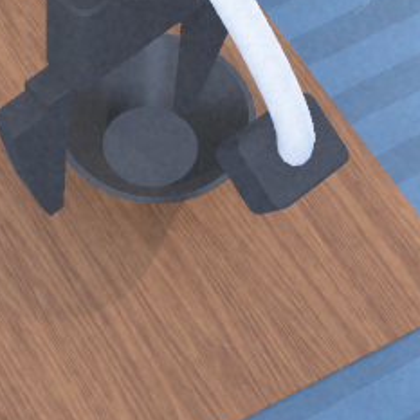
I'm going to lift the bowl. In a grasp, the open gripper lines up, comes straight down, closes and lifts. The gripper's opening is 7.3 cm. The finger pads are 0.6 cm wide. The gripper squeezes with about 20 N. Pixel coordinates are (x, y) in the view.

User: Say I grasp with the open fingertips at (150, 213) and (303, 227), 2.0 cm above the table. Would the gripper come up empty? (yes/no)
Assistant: yes
